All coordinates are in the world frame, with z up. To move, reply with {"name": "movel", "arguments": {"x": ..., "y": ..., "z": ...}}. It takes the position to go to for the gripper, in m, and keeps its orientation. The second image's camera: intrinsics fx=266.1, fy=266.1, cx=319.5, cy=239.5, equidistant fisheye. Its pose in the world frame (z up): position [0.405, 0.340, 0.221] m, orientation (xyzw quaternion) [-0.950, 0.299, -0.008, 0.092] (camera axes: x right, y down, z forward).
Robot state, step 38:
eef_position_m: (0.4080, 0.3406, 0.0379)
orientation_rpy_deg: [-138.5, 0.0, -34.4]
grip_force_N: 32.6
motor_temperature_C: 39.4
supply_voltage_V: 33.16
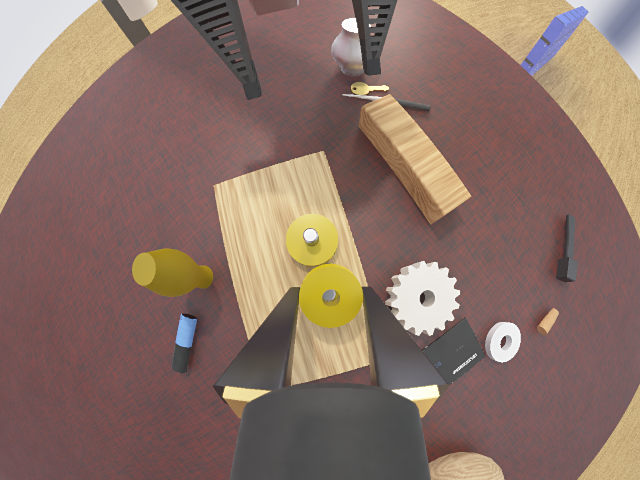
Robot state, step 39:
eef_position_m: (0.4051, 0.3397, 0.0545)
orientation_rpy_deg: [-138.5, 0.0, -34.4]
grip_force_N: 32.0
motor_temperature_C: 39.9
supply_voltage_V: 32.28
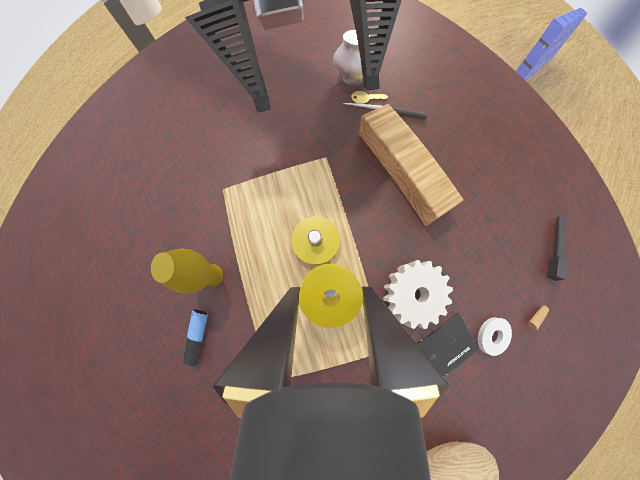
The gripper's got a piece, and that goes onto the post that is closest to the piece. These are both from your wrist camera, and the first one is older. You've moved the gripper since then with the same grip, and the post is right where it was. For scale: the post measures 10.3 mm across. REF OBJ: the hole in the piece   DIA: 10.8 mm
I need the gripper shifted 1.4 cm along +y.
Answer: {"name": "movel", "arguments": {"x": 0.4051, "y": 0.3537, "z": 0.0545}}
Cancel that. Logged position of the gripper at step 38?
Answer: (0.4080, 0.3406, 0.0379)
